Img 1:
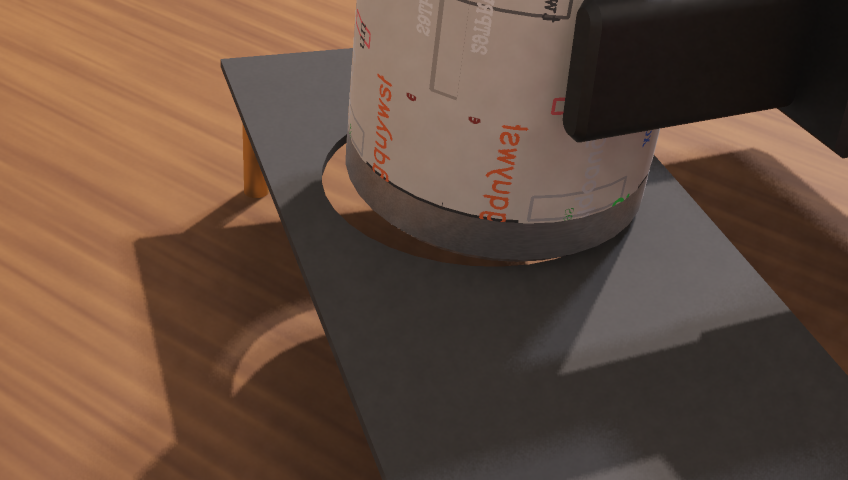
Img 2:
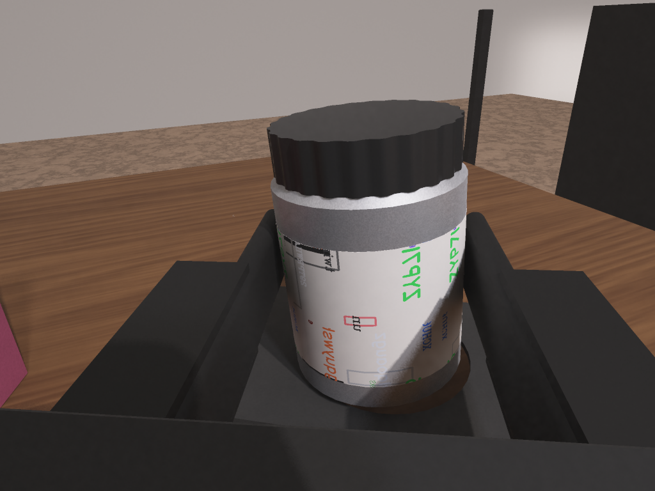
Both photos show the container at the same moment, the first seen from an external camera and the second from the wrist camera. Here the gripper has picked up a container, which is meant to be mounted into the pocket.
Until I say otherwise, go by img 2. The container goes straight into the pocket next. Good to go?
Not yet. Tilt the container's top 4° right, pivoting on its lower end. Move the container 3 mm right and 2 mm away from the camera. Then push it straight in.
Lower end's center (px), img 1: [493, 175]
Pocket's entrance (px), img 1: [473, 178]
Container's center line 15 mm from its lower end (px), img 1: [505, 98]
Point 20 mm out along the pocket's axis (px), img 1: [483, 71]
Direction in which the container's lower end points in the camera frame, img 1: [-0.10, 0.79, 0.61]
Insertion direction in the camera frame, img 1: [-0.06, 0.83, 0.56]
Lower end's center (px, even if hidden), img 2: [377, 351]
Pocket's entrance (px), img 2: [386, 352]
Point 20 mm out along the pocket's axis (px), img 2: [388, 298]
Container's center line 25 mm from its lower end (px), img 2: [373, 282]
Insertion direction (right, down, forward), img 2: [0.02, 0.90, 0.43]
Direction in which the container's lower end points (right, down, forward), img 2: [0.10, 0.89, 0.44]
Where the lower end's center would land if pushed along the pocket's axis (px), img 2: [377, 356]
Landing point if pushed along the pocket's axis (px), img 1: [492, 184]
